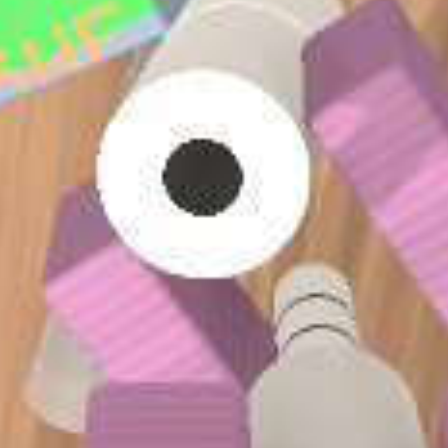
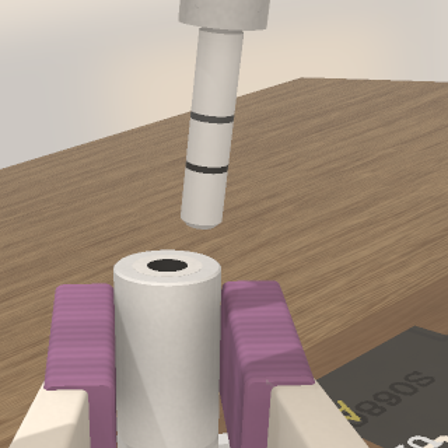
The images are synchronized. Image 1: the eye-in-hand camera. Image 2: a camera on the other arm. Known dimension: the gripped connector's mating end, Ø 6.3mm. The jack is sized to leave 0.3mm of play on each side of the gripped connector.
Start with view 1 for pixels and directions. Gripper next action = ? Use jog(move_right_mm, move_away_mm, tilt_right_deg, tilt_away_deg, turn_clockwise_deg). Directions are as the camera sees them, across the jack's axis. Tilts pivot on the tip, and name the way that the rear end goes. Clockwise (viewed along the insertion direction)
jog(-11.8, -3.8, -6, 2, 0)
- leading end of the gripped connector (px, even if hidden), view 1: (312, 297)
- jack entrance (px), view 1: (202, 177)
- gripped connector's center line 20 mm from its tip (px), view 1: (323, 380)
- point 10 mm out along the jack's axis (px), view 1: (189, 208)
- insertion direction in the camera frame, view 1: [0.10, -0.33, 0.94]
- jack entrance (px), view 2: (167, 265)
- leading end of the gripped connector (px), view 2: (200, 224)
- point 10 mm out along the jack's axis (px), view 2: (167, 208)
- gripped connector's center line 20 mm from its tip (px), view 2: (214, 94)
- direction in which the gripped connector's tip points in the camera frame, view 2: [-0.07, 0.93, 0.36]
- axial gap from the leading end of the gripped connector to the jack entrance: 0.010 m
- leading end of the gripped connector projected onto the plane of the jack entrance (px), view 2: (199, 288)
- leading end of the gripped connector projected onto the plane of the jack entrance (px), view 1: (320, 260)
